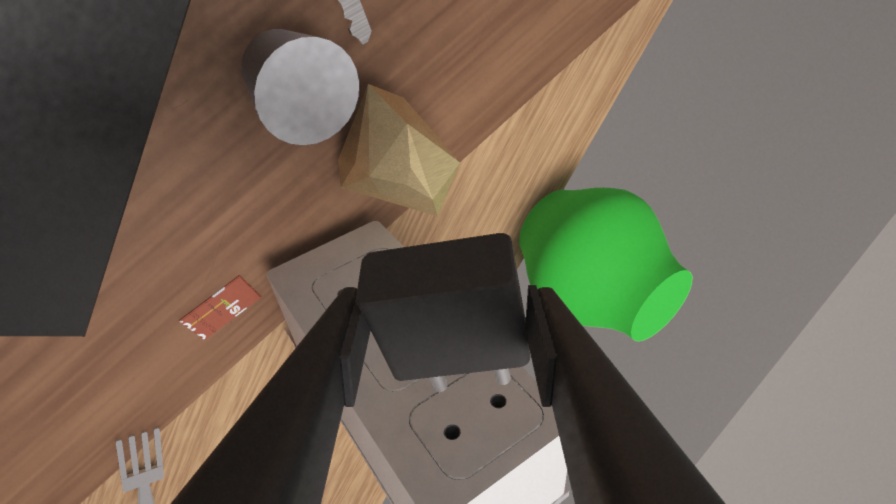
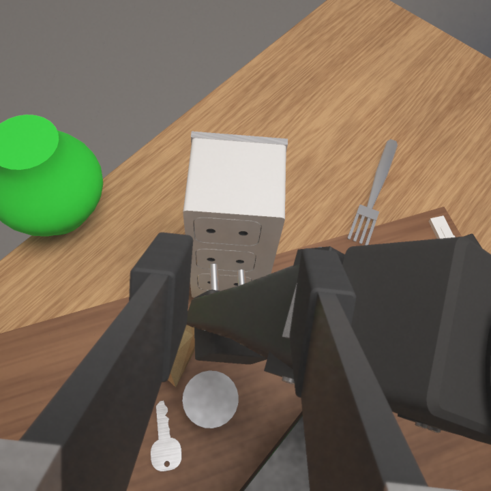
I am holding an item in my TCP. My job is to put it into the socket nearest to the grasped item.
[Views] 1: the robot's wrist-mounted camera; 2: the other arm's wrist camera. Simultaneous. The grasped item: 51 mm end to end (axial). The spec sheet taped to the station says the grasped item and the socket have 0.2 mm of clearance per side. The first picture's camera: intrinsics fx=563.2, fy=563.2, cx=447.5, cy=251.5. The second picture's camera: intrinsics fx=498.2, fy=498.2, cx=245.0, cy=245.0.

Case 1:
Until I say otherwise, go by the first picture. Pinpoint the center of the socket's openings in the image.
(475, 416)
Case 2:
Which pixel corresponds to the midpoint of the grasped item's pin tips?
(471, 383)
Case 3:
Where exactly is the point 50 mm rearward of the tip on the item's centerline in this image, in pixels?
(435, 270)
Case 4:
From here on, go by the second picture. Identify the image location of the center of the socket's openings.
(227, 232)
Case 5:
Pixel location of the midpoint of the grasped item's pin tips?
(227, 267)
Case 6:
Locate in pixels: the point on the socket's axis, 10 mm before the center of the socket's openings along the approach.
(225, 247)
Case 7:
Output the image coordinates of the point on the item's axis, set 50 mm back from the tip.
(232, 356)
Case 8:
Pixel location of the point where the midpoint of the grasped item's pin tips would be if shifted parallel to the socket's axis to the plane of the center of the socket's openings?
(230, 230)
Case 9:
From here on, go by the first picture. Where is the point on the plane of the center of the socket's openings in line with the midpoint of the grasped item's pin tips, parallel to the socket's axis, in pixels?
(475, 424)
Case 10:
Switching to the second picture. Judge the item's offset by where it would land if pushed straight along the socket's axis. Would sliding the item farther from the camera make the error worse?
No
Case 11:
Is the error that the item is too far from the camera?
No
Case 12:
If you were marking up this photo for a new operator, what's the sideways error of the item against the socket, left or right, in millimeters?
Right, 2 mm
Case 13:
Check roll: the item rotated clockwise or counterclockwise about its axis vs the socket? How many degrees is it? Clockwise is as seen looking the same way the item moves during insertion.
Clockwise, 35°
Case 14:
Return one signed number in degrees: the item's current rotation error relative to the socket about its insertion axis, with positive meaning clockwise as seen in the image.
35
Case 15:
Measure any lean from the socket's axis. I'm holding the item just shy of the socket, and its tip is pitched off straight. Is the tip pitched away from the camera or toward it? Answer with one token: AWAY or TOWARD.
TOWARD
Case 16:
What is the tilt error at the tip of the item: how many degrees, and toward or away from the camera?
3° toward the camera
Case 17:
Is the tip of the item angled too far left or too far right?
Too far left
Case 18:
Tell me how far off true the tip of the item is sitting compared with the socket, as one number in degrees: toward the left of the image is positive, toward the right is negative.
7°
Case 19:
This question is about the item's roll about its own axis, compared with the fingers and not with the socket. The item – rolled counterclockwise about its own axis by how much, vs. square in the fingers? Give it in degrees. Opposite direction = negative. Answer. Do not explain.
0
